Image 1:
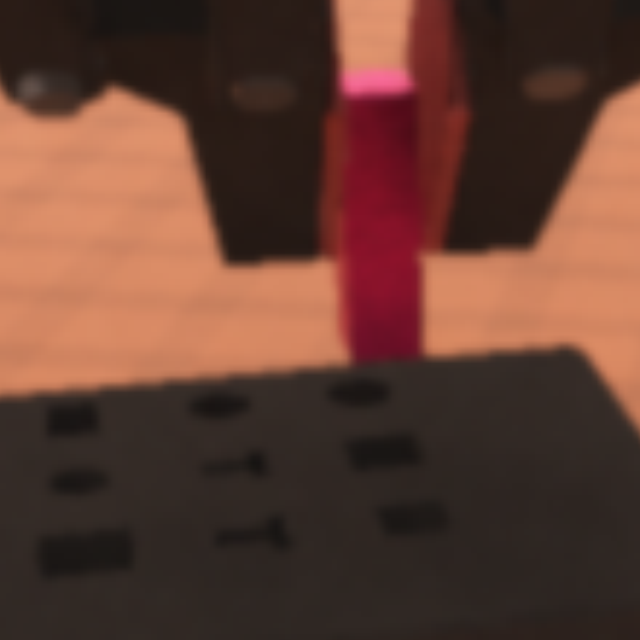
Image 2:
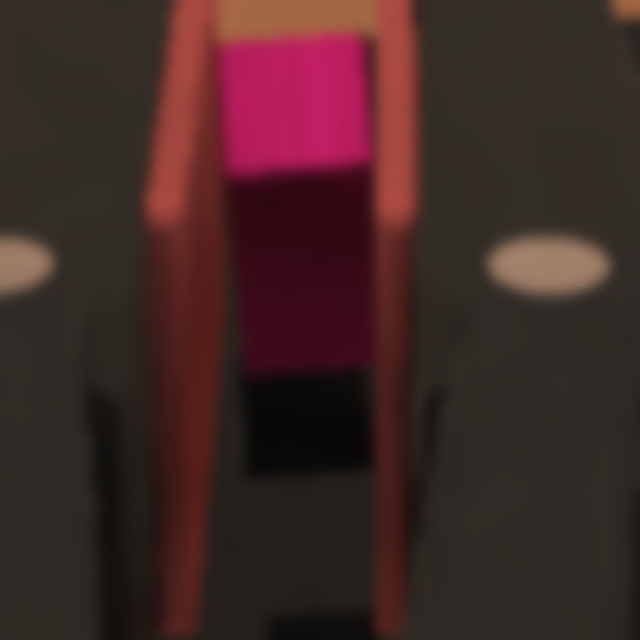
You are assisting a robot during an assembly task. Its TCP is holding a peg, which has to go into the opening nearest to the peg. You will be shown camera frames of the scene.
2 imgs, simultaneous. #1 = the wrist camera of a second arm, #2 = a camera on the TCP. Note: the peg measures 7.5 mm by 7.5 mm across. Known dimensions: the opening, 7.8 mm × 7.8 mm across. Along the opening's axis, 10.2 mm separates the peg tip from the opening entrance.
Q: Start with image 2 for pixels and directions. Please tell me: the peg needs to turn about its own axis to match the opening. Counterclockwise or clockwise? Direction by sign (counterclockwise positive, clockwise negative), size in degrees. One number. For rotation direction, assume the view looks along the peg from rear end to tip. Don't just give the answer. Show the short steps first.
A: Across its tip, its midline runs from (239, 313) to (374, 302)
Matched to the opening, that would run from (239, 313) to (374, 302)
So it's rolled about 0°
Answer: 0
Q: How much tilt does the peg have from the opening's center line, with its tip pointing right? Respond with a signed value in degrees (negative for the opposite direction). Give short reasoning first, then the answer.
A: Tip at (307, 308)
20 mm back along its center line: (297, 155)
If it were straight, that would be at (299, 153)
The difference has a component of 2.0 px left
At about 19.83 px/mm, that's 2.0 / 19.83 = 0.1 mm
Its rear end leans asin(0.1 / 20) = 0° that way
Answer: 0
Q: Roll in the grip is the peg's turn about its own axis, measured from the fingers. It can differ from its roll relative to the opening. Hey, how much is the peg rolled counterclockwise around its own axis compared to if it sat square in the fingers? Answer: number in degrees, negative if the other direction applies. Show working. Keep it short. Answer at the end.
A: Across its tip, its midline runs from (239, 313) to (374, 302)
Square in the fingers, that would run from (239, 308) to (375, 307)
So it's rolled about 5° counterclockwise
Answer: 5
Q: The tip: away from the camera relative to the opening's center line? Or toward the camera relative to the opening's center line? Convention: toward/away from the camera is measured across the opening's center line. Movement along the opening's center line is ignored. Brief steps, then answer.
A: Image 2: tip at (307, 308), opening at (306, 412)
Image 1: tip at (382, 348), opening at (386, 451)
Let g be the gap along the axis, d the offset away from image 2's camera, and s the offset to the right in image 2
s ≈ 0.3 mm
In image 2 it looks 5.8 mm out along the axis: 0.36 g + 0.93 d = 5.8
In image 1 it looks 10.2 mm out along the axis: 0.91 g + 0.42 d + 0.06 s = 10.2
Solving: g = 10.1 mm, d = 2.3 mm
Answer: away
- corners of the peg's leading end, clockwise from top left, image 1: (338, 337), (412, 330), (426, 358), (350, 366)
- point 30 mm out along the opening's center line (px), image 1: (374, 156)
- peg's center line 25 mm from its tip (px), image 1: (370, 93)
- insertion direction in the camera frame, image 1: [0.00, 0.84, 0.54]
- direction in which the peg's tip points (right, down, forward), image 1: [0.00, 0.84, 0.55]
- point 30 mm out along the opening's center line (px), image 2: (295, 196)
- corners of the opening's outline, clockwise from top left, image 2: (235, 354), (368, 344), (379, 470), (243, 481)
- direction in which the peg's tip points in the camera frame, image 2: [0.00, 0.43, 0.90]
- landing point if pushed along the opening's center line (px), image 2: (310, 376)
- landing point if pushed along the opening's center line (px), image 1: (385, 442)
